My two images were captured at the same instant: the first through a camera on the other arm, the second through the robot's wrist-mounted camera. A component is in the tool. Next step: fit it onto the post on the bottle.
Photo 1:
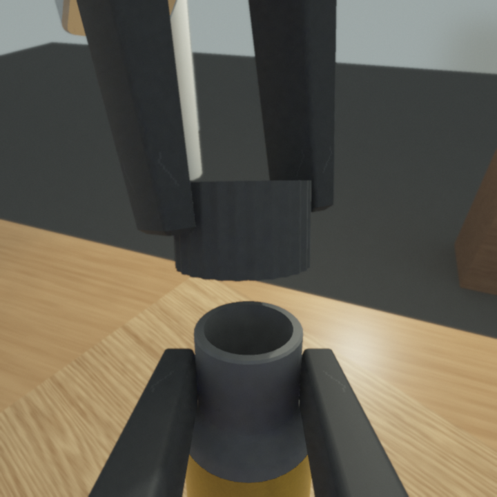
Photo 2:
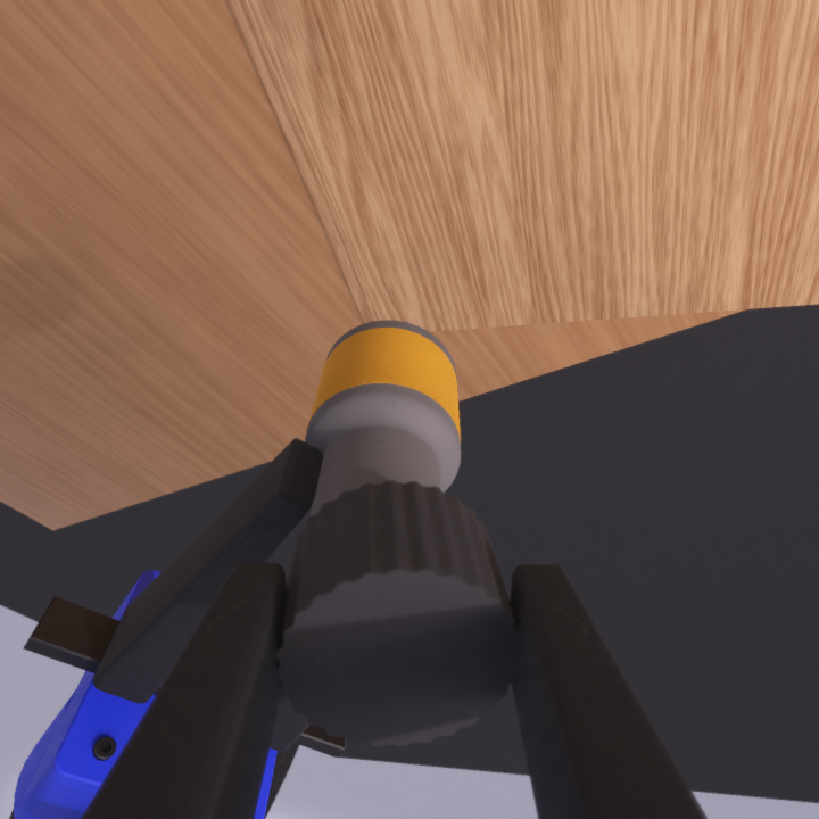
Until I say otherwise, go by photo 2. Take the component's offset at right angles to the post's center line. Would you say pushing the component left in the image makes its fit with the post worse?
No
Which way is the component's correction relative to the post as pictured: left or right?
Left
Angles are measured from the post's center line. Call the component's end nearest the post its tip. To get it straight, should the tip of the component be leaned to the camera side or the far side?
Lean it 11° to the camera side.
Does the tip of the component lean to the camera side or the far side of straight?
It leans to the far side, by 11°.
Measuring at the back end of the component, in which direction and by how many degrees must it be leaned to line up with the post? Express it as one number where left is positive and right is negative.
+5°
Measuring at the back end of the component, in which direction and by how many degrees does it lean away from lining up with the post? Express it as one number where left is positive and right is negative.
-5°
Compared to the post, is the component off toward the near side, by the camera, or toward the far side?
Toward the near side, 9 mm.
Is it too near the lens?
Yes
